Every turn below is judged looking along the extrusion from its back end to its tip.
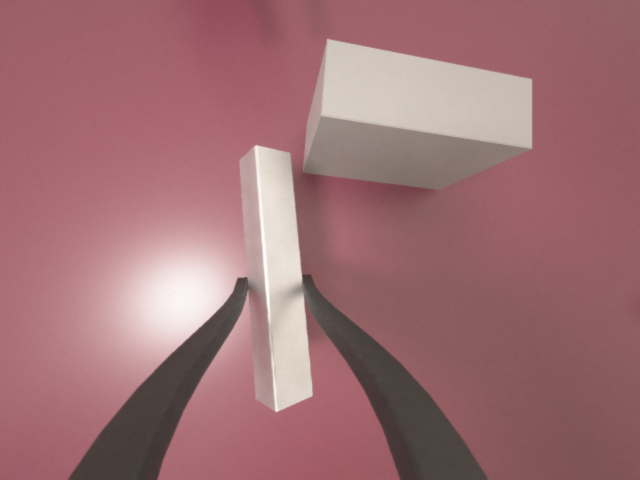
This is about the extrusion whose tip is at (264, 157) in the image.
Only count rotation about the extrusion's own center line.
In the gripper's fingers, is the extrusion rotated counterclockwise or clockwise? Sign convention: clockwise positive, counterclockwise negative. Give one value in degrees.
30
